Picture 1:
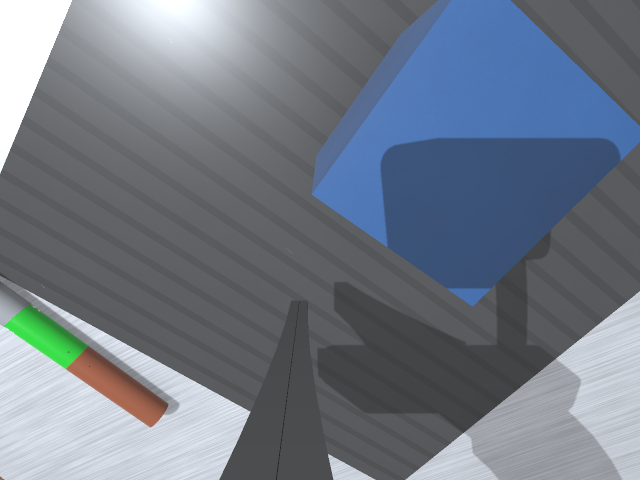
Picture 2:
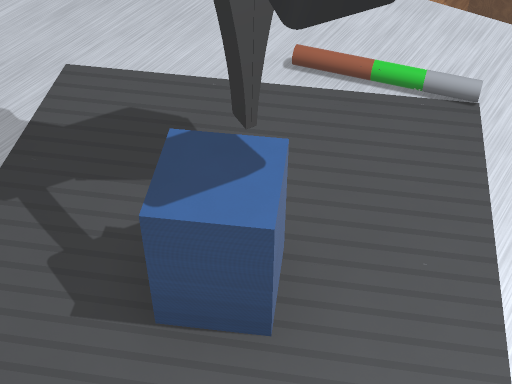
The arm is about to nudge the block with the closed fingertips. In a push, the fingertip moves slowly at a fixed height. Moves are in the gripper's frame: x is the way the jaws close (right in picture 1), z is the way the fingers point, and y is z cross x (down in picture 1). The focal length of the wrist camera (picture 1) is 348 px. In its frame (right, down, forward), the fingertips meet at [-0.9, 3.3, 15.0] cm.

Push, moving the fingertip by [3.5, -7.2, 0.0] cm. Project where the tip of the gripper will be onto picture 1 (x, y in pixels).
[392, 144]

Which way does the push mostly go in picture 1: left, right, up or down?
up

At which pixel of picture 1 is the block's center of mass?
[430, 147]

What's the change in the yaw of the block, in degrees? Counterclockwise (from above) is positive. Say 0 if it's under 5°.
-29

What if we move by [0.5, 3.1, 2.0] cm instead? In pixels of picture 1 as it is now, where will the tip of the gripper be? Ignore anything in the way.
[314, 345]

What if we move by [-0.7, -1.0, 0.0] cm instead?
[283, 295]

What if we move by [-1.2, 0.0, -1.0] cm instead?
[270, 330]

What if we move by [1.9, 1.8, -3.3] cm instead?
[348, 410]

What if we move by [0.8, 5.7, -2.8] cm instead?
[319, 471]

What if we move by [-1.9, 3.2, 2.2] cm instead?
[267, 343]

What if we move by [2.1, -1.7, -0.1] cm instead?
[349, 282]

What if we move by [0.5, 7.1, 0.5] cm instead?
[314, 427]
